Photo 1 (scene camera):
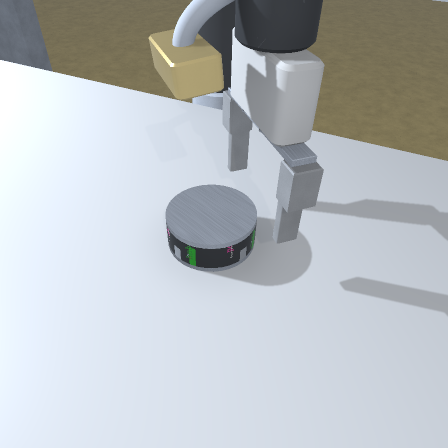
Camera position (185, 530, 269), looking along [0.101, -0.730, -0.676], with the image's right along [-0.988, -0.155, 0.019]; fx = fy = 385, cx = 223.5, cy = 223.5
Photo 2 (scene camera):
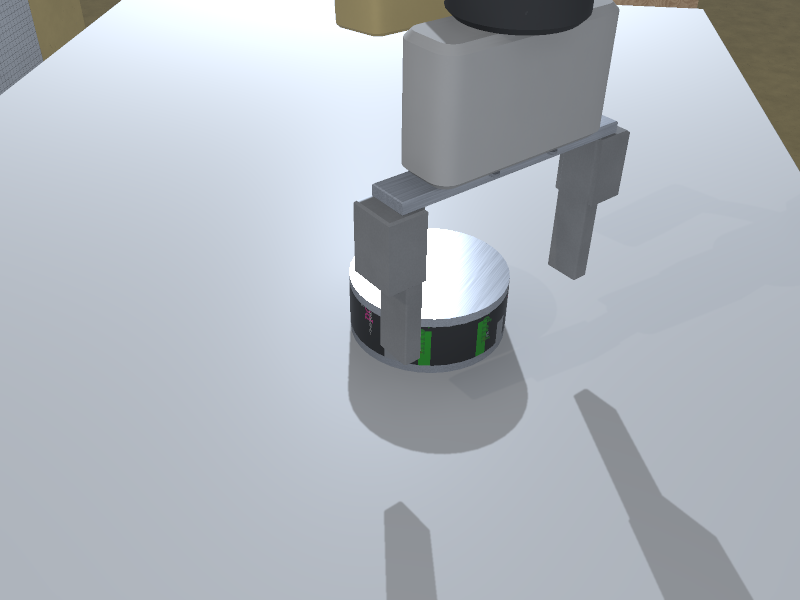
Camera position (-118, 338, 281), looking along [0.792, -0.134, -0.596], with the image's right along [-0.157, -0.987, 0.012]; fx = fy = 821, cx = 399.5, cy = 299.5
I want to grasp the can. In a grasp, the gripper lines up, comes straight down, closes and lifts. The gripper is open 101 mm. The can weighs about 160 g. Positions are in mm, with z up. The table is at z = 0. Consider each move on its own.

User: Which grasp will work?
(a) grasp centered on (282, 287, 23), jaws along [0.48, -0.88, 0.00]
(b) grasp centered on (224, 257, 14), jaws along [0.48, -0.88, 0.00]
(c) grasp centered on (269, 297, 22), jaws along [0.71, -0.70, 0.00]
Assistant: (b)

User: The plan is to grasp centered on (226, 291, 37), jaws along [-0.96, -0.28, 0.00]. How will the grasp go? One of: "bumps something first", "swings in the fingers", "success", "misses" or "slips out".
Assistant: misses

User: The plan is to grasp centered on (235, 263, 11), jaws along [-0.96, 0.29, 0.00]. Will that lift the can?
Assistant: Yes

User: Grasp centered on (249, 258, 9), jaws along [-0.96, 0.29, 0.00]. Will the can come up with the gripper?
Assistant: No

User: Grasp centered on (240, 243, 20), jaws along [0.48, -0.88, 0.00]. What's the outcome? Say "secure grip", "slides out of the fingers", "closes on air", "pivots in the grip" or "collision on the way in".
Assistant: collision on the way in

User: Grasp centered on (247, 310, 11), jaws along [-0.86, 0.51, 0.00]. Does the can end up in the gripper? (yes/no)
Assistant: no

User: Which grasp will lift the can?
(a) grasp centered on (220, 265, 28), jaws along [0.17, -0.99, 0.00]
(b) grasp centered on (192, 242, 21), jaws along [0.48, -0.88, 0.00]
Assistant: (a)
